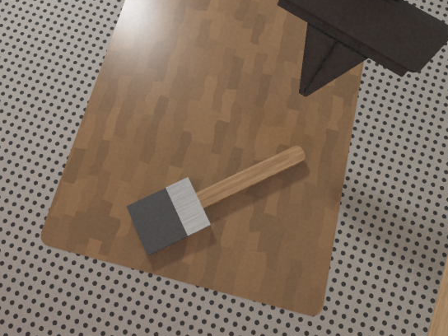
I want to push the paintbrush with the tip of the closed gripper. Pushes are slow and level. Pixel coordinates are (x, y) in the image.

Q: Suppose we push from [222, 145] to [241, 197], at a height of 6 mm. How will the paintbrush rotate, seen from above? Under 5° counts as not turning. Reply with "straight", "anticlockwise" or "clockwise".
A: clockwise
